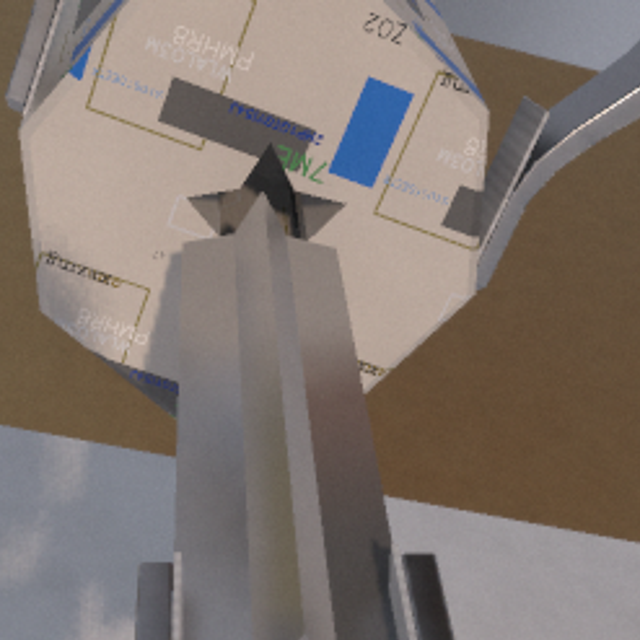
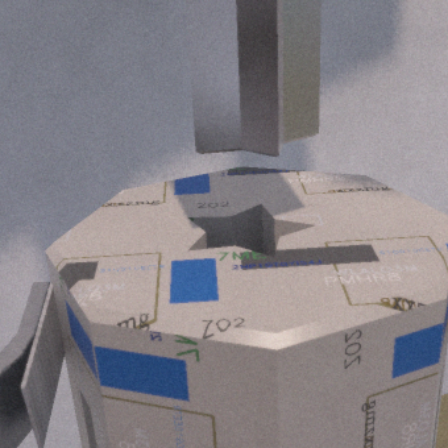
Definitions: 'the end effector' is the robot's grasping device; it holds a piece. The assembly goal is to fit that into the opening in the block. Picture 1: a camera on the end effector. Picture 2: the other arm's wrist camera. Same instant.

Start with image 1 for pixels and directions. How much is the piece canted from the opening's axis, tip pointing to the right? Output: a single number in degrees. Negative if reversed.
0
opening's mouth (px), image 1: (264, 226)
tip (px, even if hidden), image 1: (257, 267)
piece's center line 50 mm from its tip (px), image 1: (269, 419)
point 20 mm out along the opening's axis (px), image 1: (269, 274)
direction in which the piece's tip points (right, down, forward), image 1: [-0.01, -0.60, 0.80]
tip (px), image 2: (250, 140)
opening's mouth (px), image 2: (245, 229)
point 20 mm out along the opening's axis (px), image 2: (241, 130)
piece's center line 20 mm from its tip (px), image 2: (247, 26)
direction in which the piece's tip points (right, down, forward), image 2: [0.04, 0.87, 0.50]
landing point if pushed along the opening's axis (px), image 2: (253, 228)
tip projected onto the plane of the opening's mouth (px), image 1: (254, 224)
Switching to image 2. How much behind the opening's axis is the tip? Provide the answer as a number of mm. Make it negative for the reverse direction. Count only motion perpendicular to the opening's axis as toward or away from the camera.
0
